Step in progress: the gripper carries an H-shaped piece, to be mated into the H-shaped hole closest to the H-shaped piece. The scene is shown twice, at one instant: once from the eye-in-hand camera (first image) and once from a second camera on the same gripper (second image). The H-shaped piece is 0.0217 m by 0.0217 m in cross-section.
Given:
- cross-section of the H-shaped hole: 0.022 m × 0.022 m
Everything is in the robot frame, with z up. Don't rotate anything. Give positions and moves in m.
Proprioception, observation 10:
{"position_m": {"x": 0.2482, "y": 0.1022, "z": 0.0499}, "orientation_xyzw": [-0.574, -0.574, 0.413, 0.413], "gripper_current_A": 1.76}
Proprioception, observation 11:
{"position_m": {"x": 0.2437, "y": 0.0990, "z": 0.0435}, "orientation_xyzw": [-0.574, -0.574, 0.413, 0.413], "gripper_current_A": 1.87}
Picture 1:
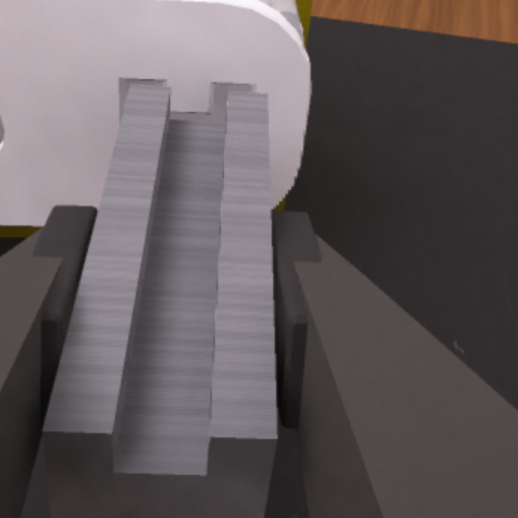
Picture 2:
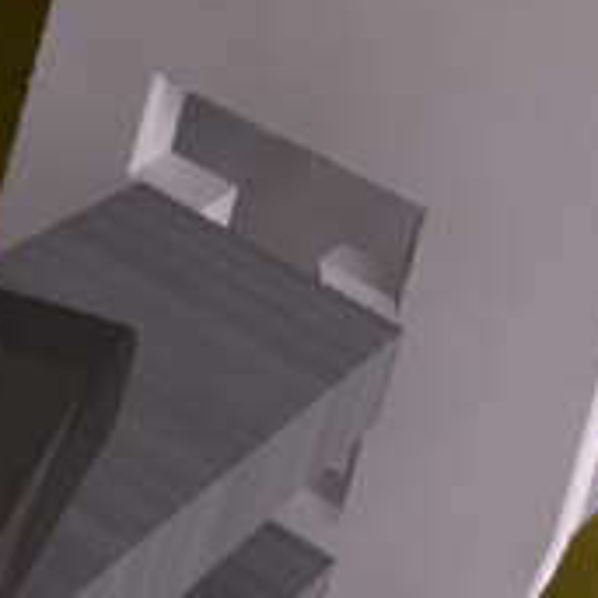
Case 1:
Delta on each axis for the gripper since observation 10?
{"x": -0.0045, "y": -0.0032, "z": -0.0064}

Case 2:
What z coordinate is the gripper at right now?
0.0435

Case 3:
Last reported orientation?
[-0.574, -0.574, 0.413, 0.413]
